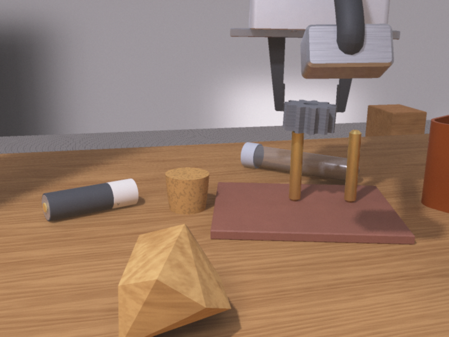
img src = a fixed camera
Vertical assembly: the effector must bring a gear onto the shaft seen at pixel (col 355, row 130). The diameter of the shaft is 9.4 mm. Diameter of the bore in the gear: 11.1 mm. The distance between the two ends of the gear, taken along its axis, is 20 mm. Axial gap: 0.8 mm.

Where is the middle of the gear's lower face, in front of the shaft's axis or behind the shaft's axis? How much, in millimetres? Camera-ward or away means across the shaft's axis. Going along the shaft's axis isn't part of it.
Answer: Can't tell exactly from this view: somewhere between 20 mm in front and 4 mm in front. A closer look or another angle would help.

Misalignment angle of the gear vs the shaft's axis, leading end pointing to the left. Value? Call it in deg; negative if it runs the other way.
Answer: 2

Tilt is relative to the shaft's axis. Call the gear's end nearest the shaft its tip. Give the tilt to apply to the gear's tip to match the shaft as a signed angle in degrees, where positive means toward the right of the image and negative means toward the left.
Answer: +2°

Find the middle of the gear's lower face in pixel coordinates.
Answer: (308, 129)

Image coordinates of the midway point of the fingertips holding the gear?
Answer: (309, 111)

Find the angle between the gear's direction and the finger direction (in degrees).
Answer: 2

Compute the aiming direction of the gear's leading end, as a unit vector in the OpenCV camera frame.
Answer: [-0.05, 0.96, 0.28]

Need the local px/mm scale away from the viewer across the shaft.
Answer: 0.3

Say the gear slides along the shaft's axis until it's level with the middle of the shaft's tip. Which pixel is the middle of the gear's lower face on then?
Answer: (308, 130)

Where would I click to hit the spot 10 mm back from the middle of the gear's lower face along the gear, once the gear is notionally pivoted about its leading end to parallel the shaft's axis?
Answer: (309, 116)
